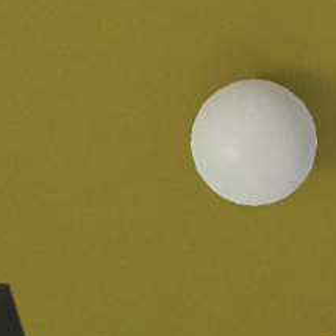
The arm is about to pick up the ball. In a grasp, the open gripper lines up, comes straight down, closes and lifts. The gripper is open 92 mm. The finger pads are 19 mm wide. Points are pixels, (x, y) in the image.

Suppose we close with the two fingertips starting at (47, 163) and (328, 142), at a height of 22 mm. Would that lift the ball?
Yes
